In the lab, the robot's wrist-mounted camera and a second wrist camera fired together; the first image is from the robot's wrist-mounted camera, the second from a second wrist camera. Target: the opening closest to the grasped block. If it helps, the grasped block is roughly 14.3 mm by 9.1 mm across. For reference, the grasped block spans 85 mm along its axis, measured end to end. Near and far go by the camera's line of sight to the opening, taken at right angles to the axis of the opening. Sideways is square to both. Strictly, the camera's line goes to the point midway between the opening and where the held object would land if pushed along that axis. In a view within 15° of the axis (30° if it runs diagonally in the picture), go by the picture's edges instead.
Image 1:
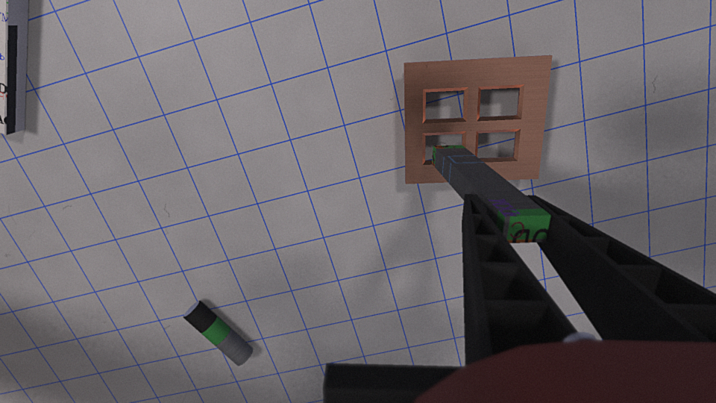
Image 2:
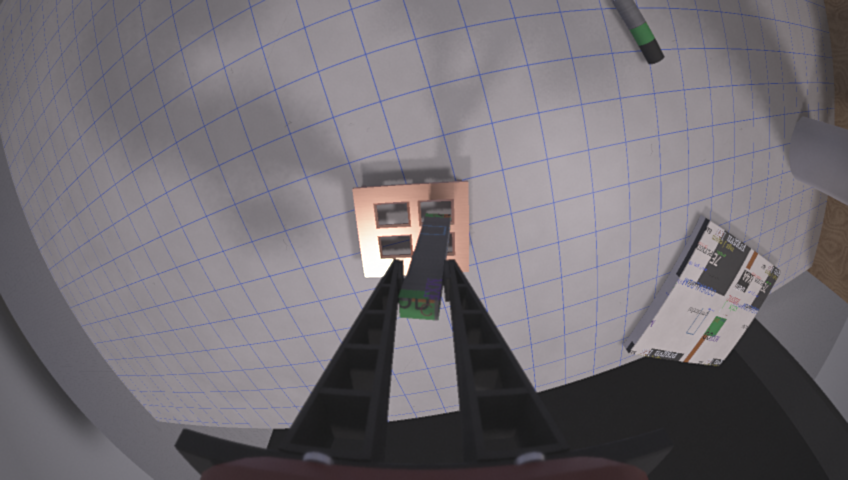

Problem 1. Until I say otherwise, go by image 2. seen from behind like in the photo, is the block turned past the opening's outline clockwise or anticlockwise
clockwise
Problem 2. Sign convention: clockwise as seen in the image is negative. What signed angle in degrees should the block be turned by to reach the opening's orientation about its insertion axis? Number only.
3
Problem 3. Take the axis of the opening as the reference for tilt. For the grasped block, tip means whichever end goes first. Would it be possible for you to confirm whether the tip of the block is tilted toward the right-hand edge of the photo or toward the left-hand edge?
It is tilted toward the right-hand edge.
